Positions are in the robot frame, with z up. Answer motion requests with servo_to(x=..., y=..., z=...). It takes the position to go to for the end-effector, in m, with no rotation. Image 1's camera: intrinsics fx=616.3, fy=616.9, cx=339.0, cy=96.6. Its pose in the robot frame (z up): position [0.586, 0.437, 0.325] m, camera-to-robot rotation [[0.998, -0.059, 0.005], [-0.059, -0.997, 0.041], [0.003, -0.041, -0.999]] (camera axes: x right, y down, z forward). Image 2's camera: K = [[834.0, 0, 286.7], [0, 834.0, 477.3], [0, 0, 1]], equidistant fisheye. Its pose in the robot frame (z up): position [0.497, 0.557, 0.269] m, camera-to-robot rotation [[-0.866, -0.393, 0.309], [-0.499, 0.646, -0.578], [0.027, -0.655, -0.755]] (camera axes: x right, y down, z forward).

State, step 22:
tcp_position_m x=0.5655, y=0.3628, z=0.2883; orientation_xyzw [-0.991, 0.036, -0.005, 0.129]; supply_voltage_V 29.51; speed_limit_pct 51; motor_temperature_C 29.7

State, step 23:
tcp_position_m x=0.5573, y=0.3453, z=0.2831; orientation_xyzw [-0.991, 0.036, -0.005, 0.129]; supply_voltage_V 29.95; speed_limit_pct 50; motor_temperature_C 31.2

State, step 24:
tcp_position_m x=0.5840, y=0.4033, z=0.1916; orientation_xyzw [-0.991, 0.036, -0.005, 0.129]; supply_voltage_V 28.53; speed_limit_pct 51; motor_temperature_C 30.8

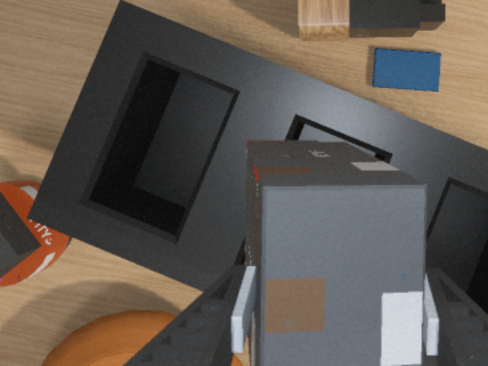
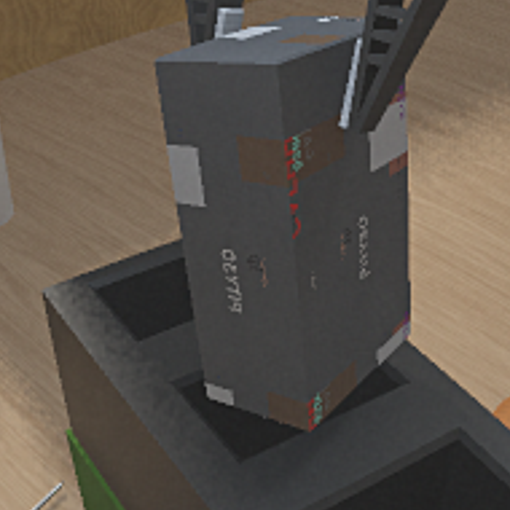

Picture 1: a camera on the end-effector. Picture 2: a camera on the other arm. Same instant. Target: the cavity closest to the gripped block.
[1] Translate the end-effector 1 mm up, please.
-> servo_to(x=0.5840, y=0.4033, z=0.1926)

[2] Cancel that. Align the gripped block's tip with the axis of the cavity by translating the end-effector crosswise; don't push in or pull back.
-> servo_to(x=0.5900, y=0.4046, z=0.1916)

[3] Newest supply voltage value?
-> 28.53 V

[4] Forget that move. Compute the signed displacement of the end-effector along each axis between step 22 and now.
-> x=0.0185, y=0.0405, z=-0.0967

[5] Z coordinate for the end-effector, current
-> 0.1916
